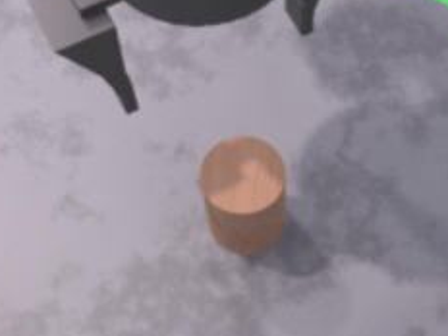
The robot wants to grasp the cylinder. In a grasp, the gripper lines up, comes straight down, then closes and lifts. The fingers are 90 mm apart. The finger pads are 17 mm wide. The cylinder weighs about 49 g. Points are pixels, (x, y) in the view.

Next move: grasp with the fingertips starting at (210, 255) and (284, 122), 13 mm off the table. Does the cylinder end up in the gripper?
Yes.
